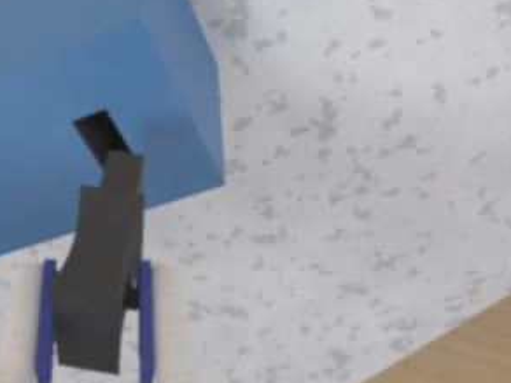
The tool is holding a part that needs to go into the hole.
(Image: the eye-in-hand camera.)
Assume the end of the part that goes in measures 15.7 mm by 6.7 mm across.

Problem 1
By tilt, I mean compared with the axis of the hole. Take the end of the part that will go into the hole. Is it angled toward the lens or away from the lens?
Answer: Toward the lens
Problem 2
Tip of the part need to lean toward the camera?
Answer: No
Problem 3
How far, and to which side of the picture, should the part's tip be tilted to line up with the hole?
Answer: 9° to the left
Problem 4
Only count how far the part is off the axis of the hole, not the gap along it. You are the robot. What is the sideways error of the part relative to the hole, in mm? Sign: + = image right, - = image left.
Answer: +4.5 mm
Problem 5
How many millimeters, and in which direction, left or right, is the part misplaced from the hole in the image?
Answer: 4.5 mm, right
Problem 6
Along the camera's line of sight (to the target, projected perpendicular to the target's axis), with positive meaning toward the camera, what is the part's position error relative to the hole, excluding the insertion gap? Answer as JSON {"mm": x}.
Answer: {"mm": 2.9}
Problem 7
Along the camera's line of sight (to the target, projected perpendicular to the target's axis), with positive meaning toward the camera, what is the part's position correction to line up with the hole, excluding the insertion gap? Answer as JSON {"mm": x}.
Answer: {"mm": -2.9}
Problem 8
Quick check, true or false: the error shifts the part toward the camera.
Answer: True
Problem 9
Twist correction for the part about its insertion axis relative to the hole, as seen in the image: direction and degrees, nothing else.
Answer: counterclockwise 27°
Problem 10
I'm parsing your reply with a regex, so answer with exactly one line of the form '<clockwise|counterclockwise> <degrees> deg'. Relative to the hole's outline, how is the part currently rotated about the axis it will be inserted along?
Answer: clockwise 27 deg
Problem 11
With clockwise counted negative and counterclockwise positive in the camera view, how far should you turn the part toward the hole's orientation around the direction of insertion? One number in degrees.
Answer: +27°
